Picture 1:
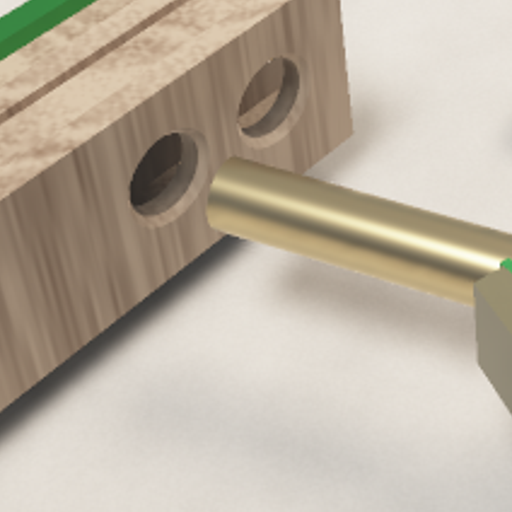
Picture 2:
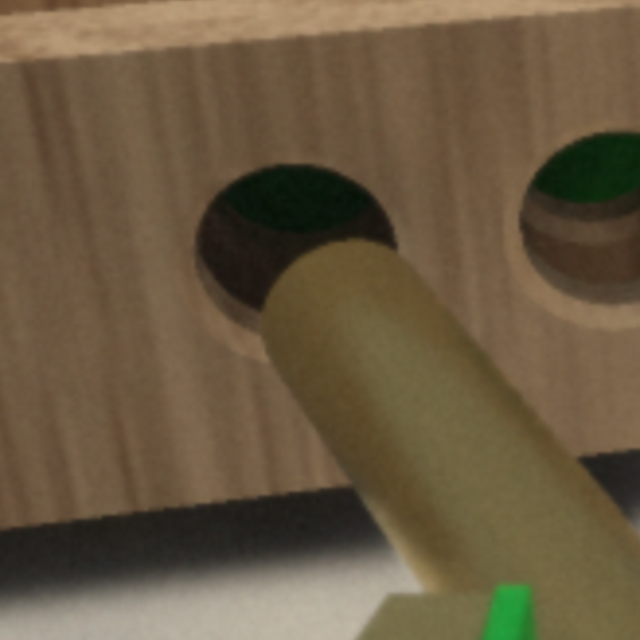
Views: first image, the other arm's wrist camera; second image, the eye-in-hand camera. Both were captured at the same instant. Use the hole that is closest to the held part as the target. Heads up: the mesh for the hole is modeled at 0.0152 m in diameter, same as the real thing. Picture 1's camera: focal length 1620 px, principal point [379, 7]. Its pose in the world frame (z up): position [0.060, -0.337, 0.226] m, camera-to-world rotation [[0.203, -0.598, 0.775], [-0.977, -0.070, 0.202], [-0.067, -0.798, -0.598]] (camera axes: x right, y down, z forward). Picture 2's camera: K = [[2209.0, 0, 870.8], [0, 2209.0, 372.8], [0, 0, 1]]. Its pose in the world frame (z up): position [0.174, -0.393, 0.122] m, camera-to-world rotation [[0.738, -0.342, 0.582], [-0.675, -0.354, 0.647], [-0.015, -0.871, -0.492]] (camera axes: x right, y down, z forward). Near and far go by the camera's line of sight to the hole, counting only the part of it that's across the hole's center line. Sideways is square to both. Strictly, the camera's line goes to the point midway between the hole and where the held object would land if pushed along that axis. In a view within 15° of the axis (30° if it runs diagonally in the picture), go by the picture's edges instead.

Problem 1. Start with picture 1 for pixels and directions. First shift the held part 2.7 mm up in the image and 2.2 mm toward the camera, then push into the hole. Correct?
No. That move goes the wrong way. Tilt the held part's rear end 14° down in the image and 10° toward the camera, pivoting on its tip. Move the held part 2.7 mm down in the image and 2.2 mm toward the camera. Then push it straight in.
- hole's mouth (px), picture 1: [169, 178]
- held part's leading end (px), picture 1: [226, 193]
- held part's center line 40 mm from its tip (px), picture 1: [453, 259]
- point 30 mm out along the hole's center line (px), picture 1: [300, 259]
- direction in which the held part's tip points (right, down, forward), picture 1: [-0.91, -0.21, 0.37]
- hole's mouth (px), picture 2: [296, 262]
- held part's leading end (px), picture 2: [345, 318]
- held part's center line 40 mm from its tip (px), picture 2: [555, 597]
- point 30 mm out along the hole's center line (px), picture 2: [294, 463]
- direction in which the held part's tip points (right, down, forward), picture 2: [-0.49, -0.43, 0.76]
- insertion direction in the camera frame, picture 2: [-0.22, -0.48, 0.85]
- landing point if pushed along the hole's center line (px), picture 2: [343, 261]
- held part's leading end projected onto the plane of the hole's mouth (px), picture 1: [185, 168]
